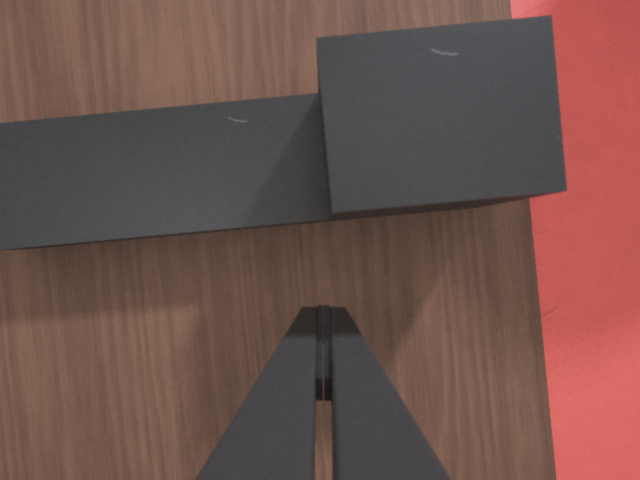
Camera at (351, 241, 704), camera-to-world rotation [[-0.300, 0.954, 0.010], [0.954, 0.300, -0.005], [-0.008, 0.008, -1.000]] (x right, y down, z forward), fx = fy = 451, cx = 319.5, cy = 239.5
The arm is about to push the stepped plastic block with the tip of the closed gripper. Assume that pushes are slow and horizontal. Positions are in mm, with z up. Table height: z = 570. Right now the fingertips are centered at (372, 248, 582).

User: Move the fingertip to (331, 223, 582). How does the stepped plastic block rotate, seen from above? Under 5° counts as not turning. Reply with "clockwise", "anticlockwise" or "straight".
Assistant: clockwise
